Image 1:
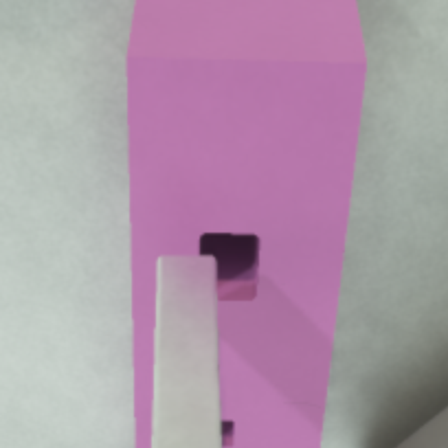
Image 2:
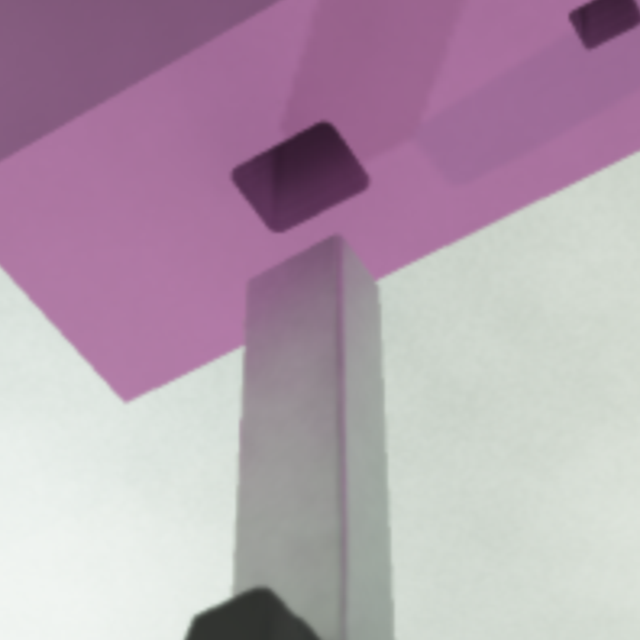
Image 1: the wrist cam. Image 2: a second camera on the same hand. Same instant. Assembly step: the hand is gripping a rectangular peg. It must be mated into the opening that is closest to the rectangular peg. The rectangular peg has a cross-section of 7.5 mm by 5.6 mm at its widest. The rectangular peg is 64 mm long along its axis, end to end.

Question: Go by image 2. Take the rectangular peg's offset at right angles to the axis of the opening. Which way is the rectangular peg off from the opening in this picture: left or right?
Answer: right
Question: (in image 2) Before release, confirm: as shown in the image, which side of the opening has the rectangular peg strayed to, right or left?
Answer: Right
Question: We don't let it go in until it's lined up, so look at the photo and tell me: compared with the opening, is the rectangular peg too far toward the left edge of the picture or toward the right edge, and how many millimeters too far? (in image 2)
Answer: Toward the right edge, 0.9 mm
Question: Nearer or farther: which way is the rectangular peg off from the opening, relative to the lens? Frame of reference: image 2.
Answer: Farther
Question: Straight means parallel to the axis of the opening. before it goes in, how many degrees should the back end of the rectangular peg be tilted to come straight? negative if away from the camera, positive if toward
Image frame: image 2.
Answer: -2°
